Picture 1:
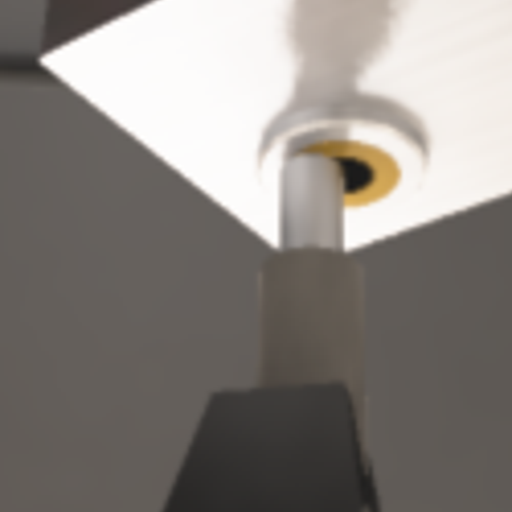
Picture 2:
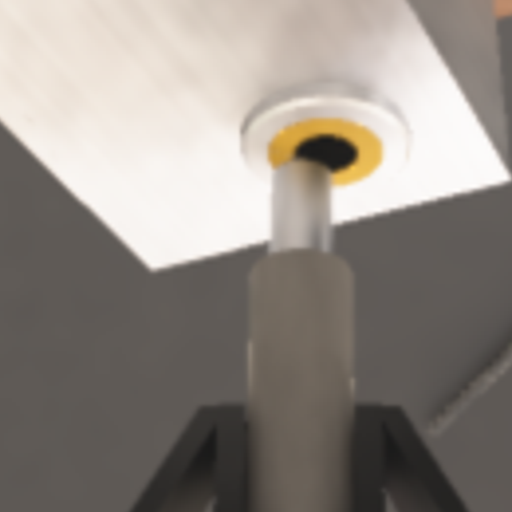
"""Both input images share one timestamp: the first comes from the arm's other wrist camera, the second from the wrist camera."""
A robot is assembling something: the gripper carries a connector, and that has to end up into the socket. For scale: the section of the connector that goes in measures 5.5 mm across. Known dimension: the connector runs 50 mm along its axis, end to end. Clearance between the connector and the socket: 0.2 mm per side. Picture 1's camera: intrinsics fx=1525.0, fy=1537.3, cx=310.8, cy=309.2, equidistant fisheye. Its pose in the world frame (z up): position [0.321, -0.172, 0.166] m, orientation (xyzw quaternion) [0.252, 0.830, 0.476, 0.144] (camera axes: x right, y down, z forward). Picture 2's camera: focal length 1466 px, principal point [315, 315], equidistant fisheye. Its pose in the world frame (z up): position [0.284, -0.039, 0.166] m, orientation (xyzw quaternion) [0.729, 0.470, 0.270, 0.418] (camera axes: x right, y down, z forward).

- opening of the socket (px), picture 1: [341, 175]
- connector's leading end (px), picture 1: [311, 165]
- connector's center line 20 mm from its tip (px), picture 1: [311, 371]
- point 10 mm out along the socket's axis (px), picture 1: [343, 273]
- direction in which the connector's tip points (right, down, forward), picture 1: [0.00, -0.86, 0.51]
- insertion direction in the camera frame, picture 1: [0.00, -0.86, 0.51]
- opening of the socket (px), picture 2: [325, 153]
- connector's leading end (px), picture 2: [302, 171]
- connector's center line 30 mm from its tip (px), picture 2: [300, 480]
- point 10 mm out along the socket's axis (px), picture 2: [326, 249]
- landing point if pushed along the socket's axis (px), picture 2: [302, 169]
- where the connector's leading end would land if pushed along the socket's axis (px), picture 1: [311, 163]

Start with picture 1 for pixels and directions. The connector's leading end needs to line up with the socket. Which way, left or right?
right

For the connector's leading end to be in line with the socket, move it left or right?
right

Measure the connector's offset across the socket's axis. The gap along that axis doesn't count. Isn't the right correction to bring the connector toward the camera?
No

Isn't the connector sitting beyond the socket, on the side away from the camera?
No

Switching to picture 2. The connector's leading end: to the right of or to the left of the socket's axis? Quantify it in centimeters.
left, 0.2 cm
